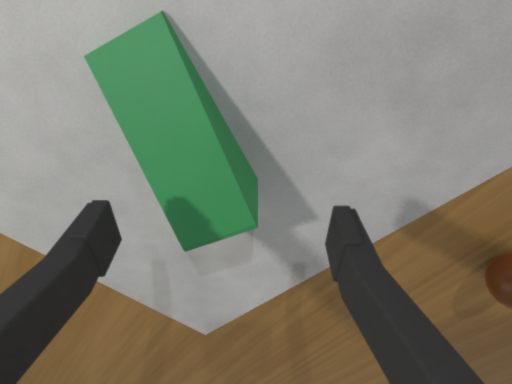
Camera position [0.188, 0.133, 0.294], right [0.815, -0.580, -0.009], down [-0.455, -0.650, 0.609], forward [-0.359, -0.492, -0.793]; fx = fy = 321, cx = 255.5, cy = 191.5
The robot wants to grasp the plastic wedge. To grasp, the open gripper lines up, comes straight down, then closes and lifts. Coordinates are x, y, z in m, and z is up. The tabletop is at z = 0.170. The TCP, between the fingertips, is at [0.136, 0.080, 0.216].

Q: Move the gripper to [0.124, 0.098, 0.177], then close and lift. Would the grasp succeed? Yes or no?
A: Yes
